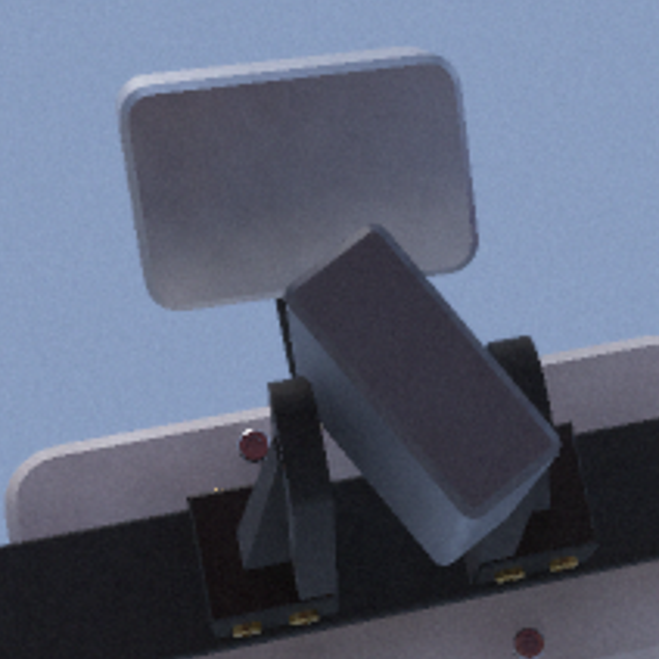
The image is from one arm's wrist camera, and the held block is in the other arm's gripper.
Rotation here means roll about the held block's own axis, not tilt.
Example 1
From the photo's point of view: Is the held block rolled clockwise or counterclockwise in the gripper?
Counterclockwise
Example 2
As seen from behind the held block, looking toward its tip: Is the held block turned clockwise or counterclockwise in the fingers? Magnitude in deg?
Clockwise, 28 degrees
